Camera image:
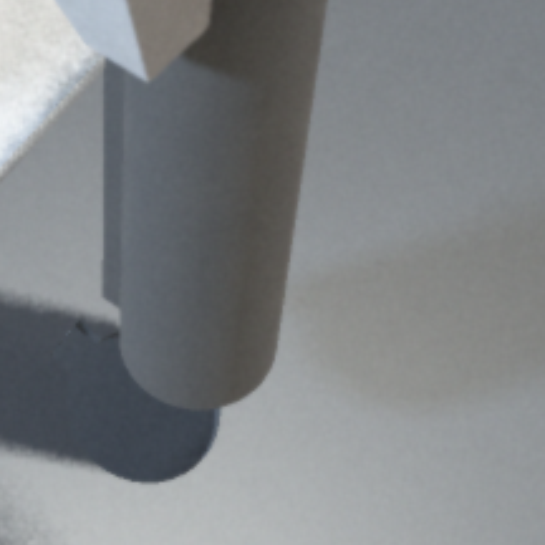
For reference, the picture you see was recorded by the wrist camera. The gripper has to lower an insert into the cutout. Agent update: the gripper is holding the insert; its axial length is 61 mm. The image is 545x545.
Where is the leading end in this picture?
(198, 339)

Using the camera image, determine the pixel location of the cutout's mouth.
(144, 405)

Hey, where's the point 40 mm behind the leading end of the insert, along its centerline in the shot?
(225, 15)

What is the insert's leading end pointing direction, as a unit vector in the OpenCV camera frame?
[-0.08, 0.43, 0.90]

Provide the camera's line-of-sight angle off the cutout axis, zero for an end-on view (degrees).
21°

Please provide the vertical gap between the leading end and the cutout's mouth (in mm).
11.8 mm

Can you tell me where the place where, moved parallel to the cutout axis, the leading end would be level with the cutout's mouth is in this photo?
(156, 382)

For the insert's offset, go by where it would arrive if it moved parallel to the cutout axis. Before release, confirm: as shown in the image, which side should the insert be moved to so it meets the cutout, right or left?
Left

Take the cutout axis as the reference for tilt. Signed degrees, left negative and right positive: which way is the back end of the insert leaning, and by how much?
-14°

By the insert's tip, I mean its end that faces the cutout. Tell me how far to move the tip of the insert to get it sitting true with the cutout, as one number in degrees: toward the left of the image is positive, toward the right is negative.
14°

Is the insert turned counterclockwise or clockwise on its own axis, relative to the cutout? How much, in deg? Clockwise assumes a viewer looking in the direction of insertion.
0°

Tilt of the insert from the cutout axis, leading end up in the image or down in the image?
Down

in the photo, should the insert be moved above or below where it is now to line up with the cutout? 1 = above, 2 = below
2

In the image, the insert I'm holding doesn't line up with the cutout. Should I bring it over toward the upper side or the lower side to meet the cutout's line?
lower
